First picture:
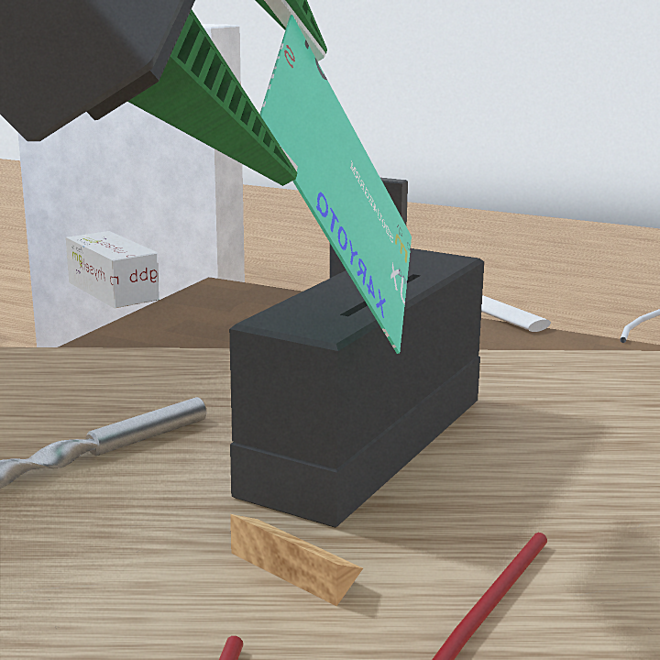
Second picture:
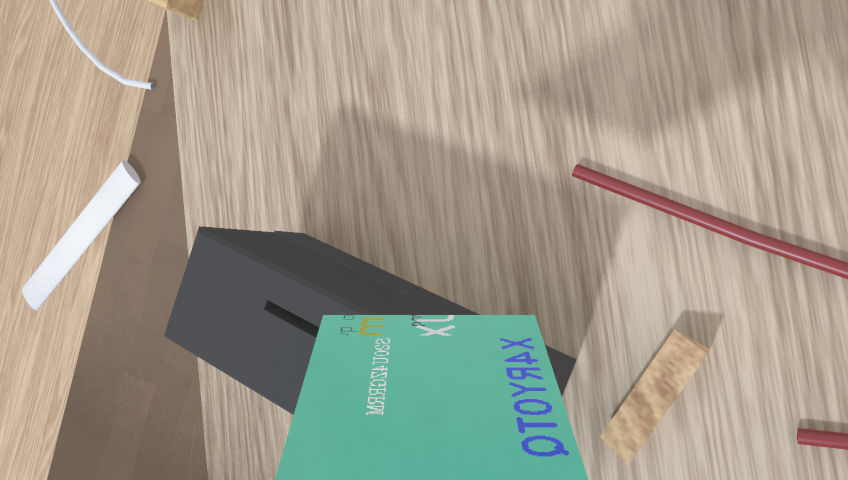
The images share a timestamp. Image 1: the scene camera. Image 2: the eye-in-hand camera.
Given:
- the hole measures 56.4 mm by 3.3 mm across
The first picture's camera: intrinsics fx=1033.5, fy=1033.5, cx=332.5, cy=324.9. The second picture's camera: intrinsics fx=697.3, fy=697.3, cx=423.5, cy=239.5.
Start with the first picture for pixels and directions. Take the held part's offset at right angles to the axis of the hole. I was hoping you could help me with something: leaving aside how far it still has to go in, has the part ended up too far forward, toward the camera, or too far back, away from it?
forward
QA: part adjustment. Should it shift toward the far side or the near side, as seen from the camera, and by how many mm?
Far side, 35.6 mm
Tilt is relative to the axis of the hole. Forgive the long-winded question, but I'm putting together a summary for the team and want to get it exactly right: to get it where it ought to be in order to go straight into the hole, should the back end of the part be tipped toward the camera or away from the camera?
Away
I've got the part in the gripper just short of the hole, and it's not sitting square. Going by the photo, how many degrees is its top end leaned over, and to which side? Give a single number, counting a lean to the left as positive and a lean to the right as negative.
25°
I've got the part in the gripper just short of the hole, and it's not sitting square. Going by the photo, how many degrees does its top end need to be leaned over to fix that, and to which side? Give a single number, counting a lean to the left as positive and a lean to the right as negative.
-25°
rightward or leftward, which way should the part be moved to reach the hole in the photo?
leftward
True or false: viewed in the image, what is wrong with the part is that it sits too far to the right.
True
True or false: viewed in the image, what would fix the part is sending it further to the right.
False
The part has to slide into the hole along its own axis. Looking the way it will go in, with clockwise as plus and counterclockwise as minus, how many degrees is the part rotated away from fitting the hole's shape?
-17°
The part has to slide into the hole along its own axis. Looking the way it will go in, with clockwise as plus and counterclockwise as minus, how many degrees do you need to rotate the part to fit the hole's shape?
+17°
